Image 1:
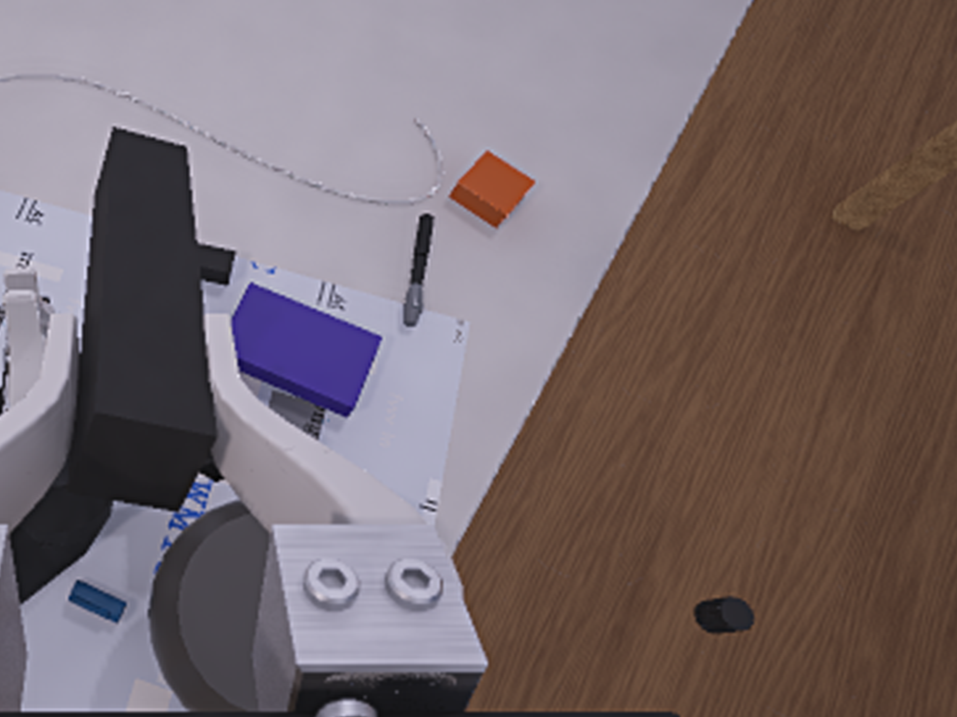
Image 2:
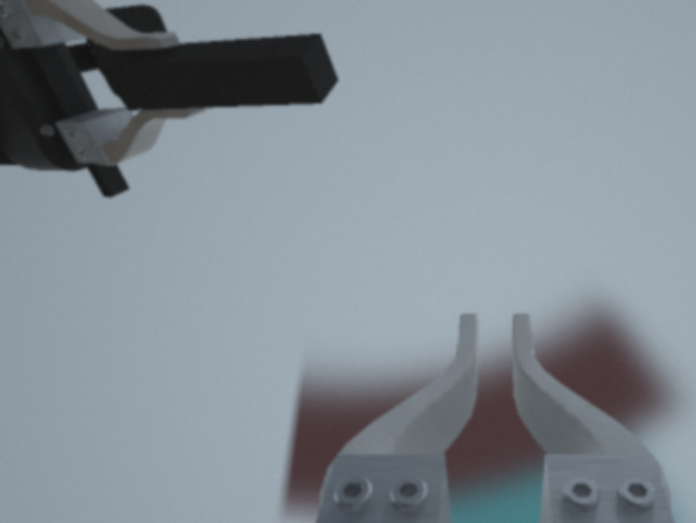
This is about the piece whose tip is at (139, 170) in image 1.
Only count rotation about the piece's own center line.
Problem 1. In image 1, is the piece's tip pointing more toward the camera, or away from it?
Away
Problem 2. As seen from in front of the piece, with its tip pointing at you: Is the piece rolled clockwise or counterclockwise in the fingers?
Counterclockwise
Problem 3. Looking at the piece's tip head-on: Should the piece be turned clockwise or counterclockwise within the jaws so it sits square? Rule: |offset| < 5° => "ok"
Clockwise
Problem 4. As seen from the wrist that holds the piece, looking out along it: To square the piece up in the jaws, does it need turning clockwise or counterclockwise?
Counterclockwise
